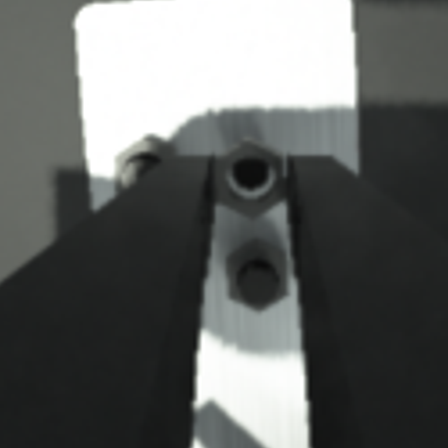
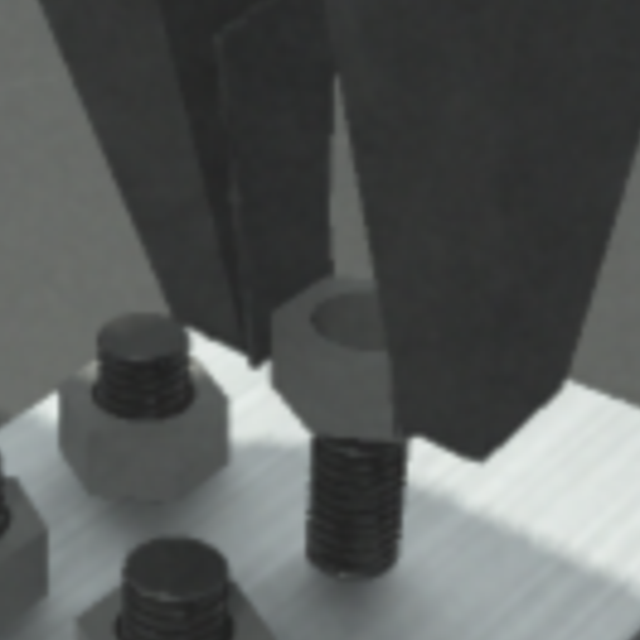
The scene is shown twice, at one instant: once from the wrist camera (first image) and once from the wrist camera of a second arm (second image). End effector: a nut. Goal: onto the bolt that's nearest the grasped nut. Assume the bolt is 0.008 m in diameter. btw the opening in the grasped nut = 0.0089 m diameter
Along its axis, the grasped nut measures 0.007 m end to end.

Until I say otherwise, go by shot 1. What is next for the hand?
It's lined up and straight, so slide it straight on.
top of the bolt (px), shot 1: (250, 171)
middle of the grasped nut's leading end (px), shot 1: (250, 174)
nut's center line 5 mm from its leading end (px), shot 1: (250, 179)
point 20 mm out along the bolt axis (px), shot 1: (250, 192)
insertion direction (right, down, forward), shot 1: [0.00, -0.20, 0.98]
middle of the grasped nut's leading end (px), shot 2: (363, 396)
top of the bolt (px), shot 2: (361, 425)
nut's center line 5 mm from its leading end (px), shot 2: (368, 341)
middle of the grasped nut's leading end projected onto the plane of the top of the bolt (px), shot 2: (361, 425)
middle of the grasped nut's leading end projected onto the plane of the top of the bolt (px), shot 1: (250, 171)
